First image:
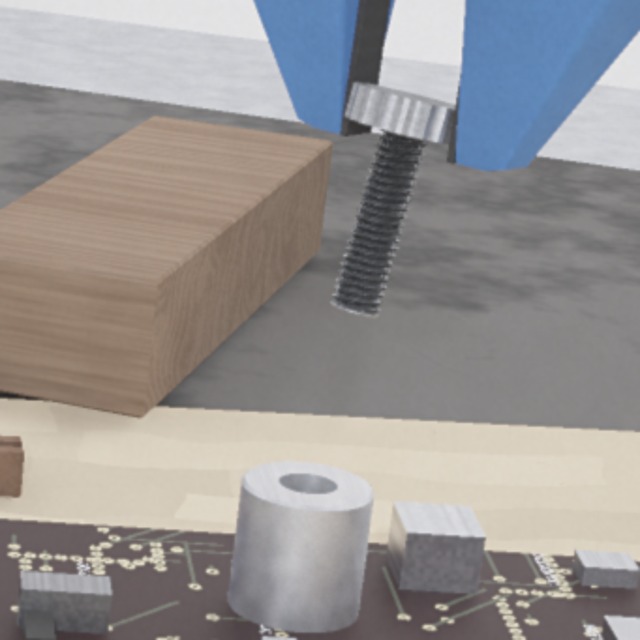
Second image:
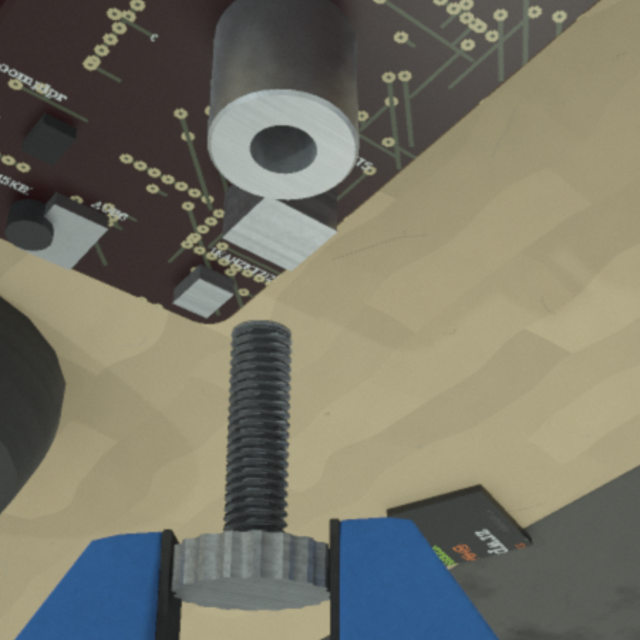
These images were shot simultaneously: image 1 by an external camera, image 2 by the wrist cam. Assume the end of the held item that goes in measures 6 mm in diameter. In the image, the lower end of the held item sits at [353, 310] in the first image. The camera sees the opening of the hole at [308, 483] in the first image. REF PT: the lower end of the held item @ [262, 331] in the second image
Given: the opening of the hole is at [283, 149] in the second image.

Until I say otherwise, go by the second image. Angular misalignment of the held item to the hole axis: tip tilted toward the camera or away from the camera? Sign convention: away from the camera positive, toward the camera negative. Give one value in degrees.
-12
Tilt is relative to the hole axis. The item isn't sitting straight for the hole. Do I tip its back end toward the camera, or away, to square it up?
Toward
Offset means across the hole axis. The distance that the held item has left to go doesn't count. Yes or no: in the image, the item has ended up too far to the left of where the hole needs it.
Yes
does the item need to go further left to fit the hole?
no
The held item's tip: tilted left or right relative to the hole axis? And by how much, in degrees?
0 degrees
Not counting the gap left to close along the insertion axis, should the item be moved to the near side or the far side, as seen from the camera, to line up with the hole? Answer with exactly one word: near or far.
near
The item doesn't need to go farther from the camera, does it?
No, it doesn't.
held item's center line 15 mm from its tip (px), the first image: [389, 187]
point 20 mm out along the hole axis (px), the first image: [327, 326]
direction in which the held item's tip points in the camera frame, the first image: [-0.22, 0.94, 0.24]
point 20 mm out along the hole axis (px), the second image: [280, 299]
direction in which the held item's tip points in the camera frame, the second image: [-0.01, -0.94, 0.35]
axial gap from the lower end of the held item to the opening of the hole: 22.2 mm
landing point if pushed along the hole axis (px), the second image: [267, 164]
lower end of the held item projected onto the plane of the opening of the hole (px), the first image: [331, 485]
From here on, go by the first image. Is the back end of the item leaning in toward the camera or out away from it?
away
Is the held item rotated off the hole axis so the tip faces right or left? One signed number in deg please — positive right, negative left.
-9
